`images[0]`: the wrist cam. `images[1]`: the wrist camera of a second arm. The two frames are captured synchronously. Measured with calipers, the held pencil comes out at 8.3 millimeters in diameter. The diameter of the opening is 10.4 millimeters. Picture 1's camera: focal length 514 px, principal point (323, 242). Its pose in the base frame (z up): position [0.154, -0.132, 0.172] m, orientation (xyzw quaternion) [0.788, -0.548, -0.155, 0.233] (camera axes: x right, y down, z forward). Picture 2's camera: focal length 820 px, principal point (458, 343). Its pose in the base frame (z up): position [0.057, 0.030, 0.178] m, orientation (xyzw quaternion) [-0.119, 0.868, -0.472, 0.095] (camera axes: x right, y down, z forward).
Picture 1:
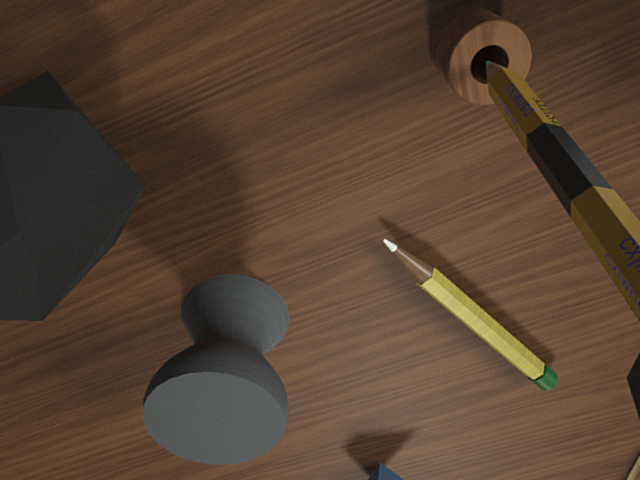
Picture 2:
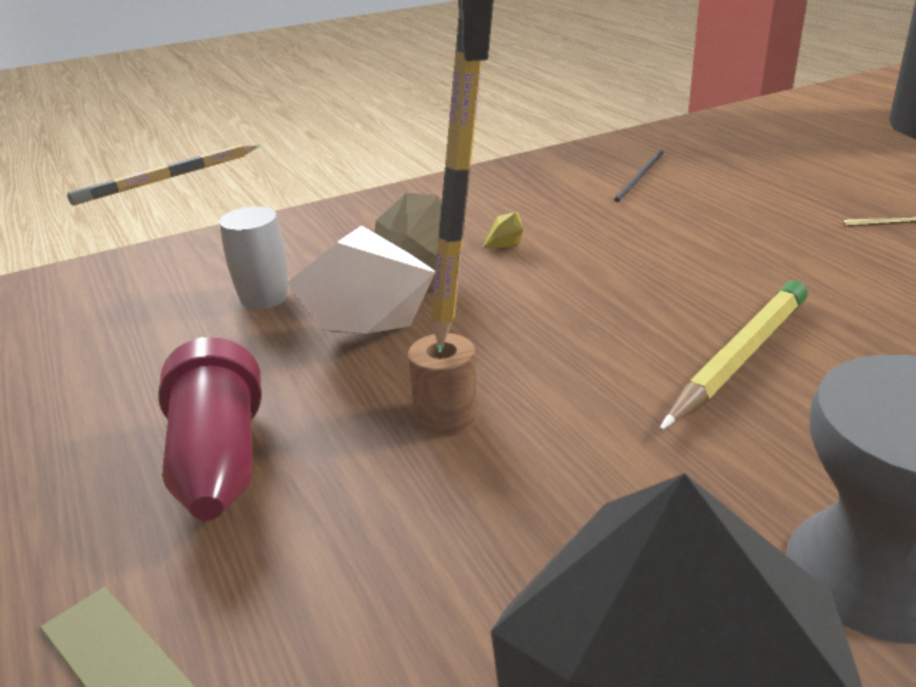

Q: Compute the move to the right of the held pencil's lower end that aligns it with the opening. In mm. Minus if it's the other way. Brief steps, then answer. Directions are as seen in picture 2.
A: Leading end at (439, 351), opening at (441, 350)
Gap along the axis ≈ 0.2 mm
Pushed straight in, it lands at (439, 351)
Its miss has a component of 2.1 px to the left
Scale that way ≈ 2.97 px/mm
Offset = 2.1 / 2.97 = 0.7 mm
Answer: +0.7
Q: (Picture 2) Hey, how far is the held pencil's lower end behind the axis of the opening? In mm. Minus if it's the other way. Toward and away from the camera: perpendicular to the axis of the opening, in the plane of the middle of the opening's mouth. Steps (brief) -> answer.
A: Picture 2: leading end at (439, 351), opening at (441, 350)
Picture 1: leading end at (487, 62), opening at (489, 64)
Let g be the gap along the axis, d the offset away from picture 2's camera, and s the offset to the right in picture 2
s ≈ -0.7 mm
In picture 2 it looks -0.3 mm out along the axis: 0.84 g + 0.54 d = -0.3
In picture 1 it looks -0.1 mm across the axis (down is positive): -0.59 d + 0.81 s = -0.1
Solving: g = 0.2 mm, d = -0.8 mm
Answer: -0.8
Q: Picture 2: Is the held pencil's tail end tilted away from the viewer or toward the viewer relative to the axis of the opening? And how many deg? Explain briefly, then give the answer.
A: Leading end at (439, 351)
50 mm back along its center line: (453, 210)
If it were straight, that would be at (428, 213)
The difference has a component of 2.6 px away from the viewer
At about 1.31 px/mm, that's 2.6 / 1.31 = 2.0 mm
Its tail end leans asin(2.0 / 50) = 2° that way, so its leading end points toward the viewer
Answer: Away, 2°
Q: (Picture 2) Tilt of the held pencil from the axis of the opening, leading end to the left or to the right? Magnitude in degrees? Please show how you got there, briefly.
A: Leading end at (439, 351)
50 mm back along its center line: (453, 210)
If it were straight, that would be at (428, 213)
The difference has a component of 24.9 px to the right
At about 3.28 px/mm, that's 24.9 / 3.28 = 7.6 mm
Its tail end leans asin(7.6 / 50) = 9° that way, so its leading end points to the left
Answer: Left, 9°
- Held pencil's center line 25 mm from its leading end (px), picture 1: (518, 104)
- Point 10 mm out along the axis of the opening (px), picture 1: (500, 74)
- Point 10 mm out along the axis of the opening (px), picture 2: (439, 325)
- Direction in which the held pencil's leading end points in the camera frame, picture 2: [-0.10, 0.87, 0.49]
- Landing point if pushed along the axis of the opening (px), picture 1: (487, 62)
